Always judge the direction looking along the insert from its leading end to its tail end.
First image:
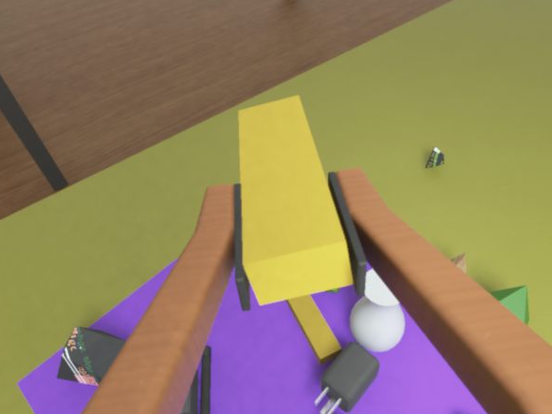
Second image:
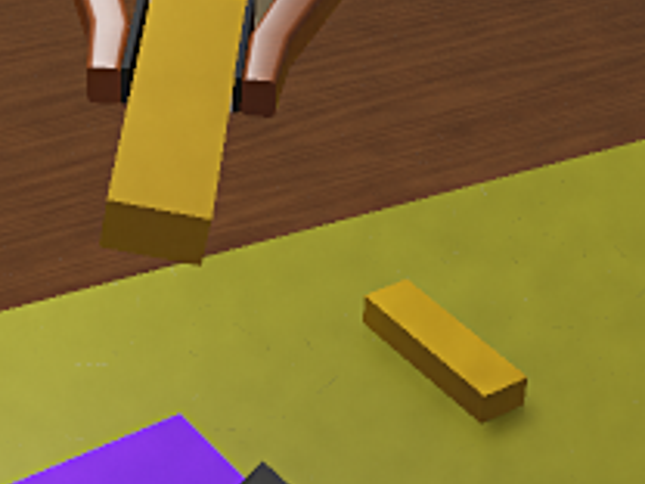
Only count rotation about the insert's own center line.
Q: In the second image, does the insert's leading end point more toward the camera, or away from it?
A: toward
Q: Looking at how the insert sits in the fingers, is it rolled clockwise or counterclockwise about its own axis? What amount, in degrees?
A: clockwise, 8 degrees
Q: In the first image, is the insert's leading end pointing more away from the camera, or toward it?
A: away
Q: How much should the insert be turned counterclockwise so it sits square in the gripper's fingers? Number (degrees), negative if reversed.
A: +8
